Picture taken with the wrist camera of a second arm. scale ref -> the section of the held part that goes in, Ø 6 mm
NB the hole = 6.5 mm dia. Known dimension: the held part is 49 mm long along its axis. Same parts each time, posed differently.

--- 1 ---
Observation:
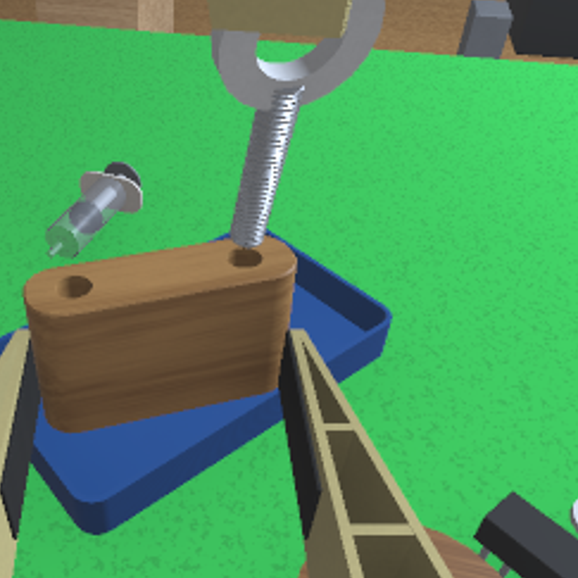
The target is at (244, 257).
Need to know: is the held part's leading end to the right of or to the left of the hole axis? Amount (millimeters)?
Right, 0.1 mm
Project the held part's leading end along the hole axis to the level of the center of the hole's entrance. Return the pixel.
(244, 267)
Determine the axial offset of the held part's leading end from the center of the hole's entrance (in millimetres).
6.6 mm

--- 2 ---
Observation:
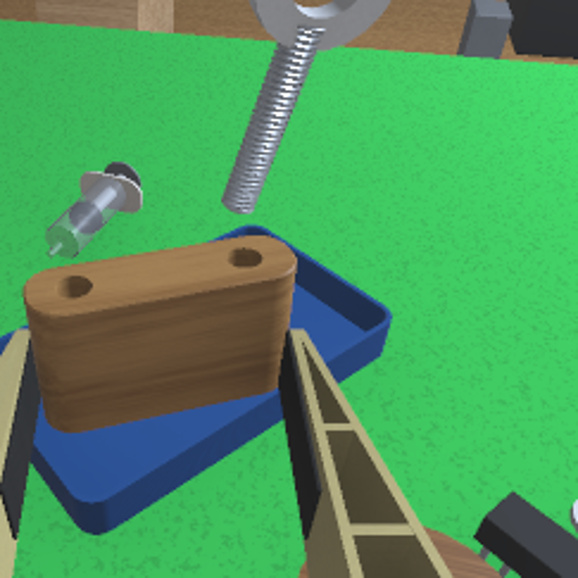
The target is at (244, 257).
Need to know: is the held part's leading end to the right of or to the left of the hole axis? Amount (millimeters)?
Left, 1.8 mm
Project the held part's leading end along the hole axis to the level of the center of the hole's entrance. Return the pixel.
(234, 258)
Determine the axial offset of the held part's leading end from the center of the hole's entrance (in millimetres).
10.9 mm

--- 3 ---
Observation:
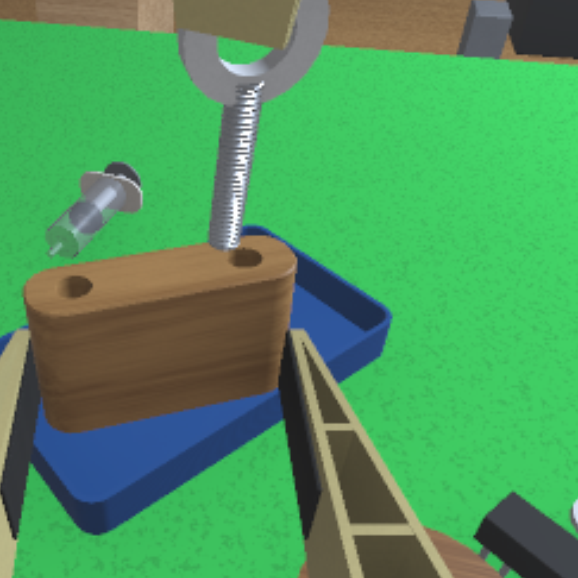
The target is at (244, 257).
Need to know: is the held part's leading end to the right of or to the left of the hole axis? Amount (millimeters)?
Left, 3.9 mm
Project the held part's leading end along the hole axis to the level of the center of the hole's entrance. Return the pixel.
(223, 250)
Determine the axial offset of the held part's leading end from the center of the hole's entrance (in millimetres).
2.1 mm

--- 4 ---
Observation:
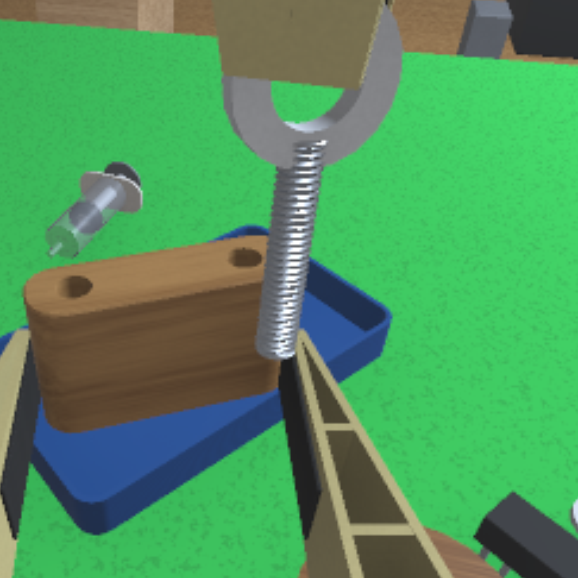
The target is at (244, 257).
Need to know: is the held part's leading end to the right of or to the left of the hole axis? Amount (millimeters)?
Right, 6.1 mm
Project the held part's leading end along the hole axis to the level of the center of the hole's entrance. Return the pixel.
(273, 360)
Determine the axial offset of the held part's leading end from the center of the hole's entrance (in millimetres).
2.2 mm

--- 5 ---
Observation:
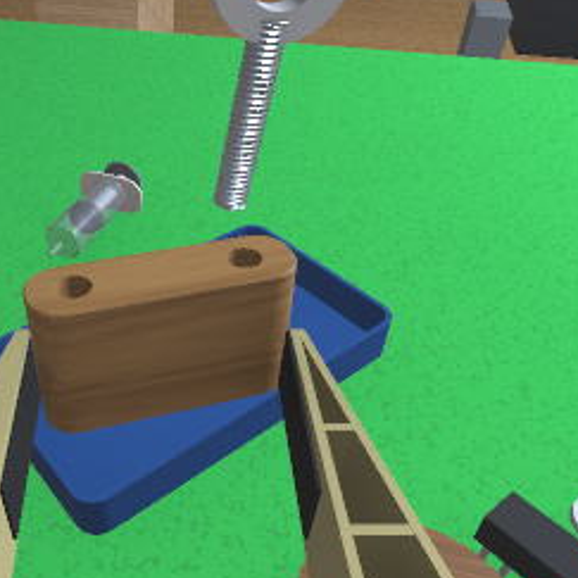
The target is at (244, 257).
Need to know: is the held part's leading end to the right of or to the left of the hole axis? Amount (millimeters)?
Left, 3.1 mm
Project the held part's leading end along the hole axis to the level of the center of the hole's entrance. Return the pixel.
(227, 250)
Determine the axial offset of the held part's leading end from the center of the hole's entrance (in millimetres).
9.8 mm

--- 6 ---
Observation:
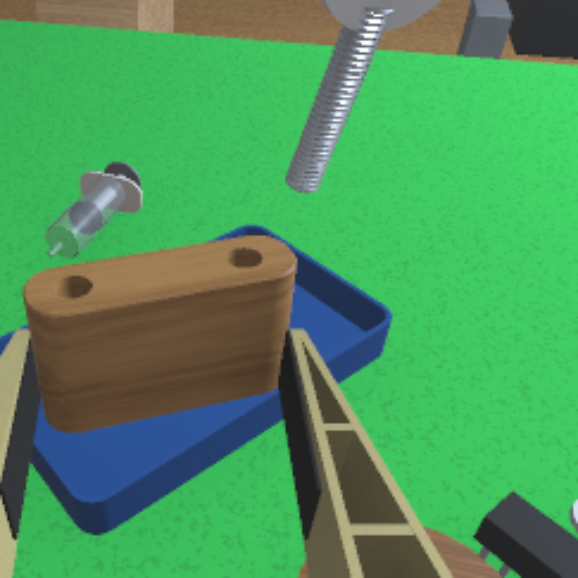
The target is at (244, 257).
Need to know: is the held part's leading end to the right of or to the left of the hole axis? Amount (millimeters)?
Right, 8.7 mm
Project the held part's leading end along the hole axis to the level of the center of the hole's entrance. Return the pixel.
(293, 248)
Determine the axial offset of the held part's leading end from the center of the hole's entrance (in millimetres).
13.3 mm

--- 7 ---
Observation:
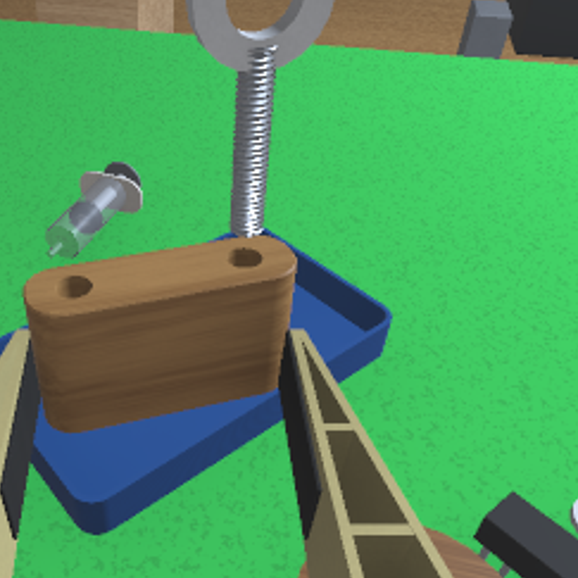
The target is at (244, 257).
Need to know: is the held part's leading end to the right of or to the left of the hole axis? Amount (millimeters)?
0.0 mm
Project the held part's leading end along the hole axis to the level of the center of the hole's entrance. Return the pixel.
(244, 257)
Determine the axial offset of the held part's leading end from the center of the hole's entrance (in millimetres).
6.0 mm

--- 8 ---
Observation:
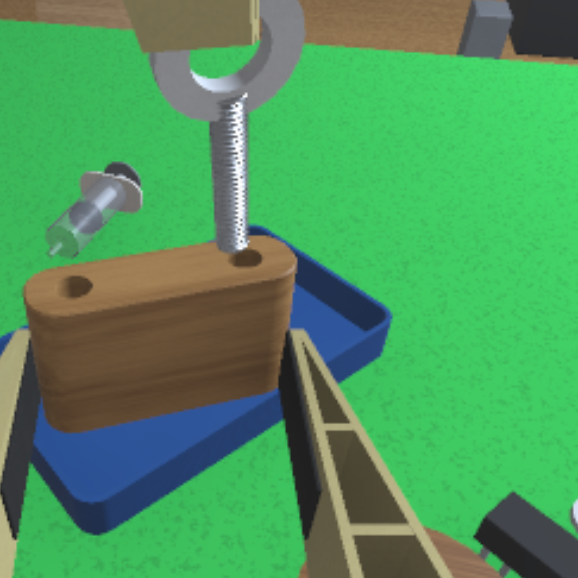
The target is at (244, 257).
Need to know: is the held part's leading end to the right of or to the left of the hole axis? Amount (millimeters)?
Left, 2.3 mm
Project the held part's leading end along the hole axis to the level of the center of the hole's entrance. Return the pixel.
(231, 252)
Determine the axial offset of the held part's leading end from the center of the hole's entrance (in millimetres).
2.2 mm
